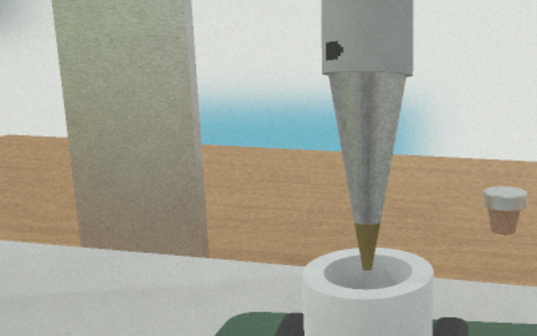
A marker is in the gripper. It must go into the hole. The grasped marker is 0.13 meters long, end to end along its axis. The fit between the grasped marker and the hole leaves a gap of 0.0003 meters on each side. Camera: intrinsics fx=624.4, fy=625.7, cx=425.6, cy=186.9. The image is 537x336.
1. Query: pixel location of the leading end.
(367, 269)
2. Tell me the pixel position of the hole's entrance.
(368, 270)
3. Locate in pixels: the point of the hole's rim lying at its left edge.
(323, 271)
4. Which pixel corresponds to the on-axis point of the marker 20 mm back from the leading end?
(367, 116)
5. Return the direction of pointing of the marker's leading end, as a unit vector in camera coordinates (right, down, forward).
[-0.01, 0.99, 0.10]
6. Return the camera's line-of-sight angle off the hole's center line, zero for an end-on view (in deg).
67
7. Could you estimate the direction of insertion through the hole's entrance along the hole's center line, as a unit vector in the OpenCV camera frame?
[-0.01, 0.96, 0.26]
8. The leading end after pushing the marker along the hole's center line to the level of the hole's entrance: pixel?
(367, 281)
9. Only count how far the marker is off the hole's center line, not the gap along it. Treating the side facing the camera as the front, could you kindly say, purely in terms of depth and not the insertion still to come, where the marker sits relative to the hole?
In front of it
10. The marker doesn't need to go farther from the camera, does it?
Yes, it does.
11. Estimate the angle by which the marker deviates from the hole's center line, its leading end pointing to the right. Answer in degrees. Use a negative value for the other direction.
-1
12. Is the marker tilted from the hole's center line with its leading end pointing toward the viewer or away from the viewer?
toward
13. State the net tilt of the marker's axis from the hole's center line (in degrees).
10
